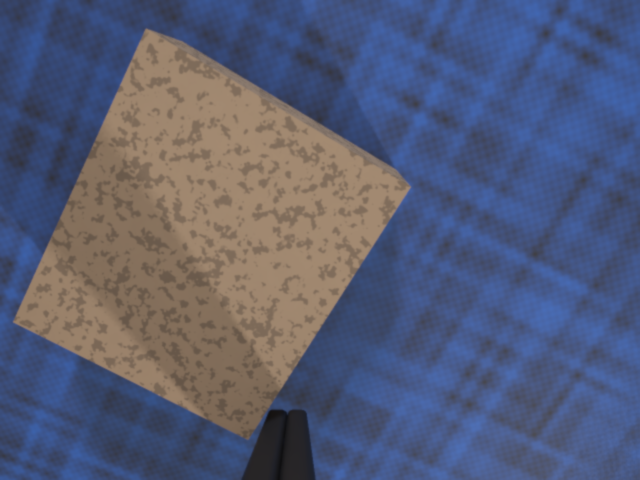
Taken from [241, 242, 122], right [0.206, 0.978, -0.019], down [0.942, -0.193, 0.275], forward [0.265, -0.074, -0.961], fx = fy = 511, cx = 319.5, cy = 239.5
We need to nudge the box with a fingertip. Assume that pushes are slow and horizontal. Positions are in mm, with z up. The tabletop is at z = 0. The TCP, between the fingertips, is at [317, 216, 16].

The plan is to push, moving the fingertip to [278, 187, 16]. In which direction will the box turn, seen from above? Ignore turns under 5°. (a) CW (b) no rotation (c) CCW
a

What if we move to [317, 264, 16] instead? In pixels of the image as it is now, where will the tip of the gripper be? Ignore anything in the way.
[484, 400]

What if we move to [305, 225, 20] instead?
[313, 394]
